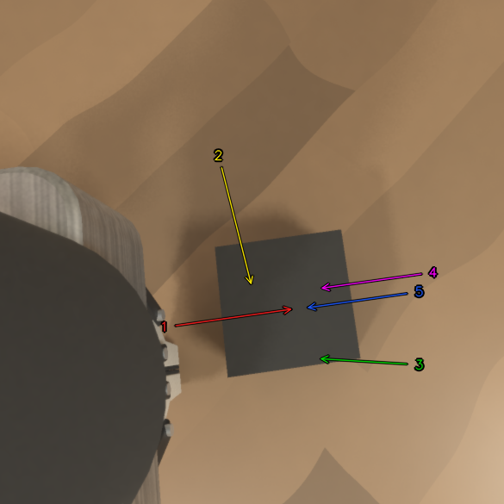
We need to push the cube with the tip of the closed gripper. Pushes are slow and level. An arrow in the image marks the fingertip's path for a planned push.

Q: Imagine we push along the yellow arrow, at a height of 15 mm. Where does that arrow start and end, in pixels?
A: From [221, 167] to [250, 283]

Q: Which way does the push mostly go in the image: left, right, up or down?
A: down

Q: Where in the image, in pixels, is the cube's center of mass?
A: [291, 306]

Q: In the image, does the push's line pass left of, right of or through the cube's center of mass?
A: Left of it

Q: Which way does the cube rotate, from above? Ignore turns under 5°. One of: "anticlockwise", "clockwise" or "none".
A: anticlockwise
